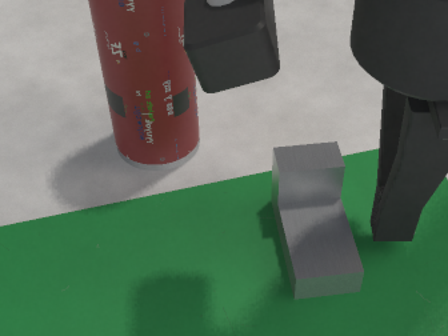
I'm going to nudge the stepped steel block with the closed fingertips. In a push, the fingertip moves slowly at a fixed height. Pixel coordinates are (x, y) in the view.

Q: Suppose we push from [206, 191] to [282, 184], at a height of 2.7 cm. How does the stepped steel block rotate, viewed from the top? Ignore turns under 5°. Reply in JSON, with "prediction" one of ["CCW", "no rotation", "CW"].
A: {"prediction": "CW"}

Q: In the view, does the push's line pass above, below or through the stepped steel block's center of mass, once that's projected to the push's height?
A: Above it

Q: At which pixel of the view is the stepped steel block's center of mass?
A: [312, 216]

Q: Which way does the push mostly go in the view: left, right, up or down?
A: right
